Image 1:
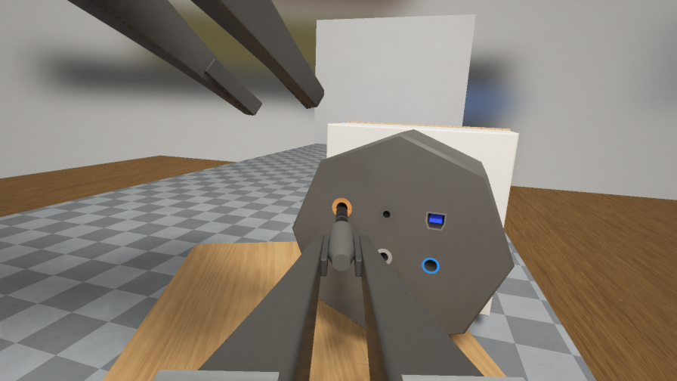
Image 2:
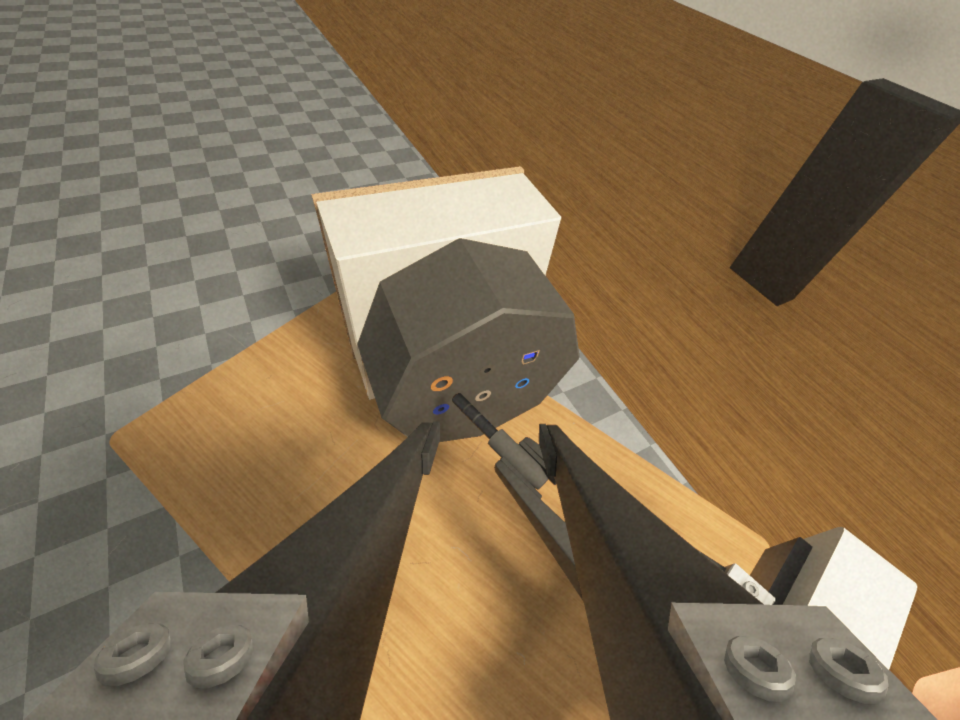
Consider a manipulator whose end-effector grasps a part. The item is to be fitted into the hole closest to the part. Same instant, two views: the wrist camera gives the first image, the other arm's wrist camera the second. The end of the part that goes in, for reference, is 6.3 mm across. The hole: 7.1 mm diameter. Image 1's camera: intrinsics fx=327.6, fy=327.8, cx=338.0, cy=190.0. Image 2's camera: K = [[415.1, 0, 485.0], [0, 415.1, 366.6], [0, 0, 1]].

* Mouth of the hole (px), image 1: (341, 208)
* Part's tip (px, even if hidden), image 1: (341, 211)
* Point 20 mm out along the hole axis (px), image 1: (329, 217)
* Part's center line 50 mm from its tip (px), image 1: (341, 249)
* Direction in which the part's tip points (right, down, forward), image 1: [0.01, -0.24, 0.97]
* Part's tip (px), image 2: (455, 396)
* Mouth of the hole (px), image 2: (441, 383)
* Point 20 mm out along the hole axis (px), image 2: (455, 414)
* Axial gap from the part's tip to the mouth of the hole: 10.4 mm
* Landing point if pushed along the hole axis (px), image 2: (448, 380)
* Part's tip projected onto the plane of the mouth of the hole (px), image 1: (347, 207)

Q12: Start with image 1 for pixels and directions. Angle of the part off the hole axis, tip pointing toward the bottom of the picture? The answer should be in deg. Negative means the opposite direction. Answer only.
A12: -1

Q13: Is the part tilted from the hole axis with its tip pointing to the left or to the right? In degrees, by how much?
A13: Left, 19°

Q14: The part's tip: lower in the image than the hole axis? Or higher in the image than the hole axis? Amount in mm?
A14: Higher, 0.9 mm

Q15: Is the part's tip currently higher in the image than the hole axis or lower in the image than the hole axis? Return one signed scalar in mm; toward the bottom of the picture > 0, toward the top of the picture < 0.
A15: -0.9
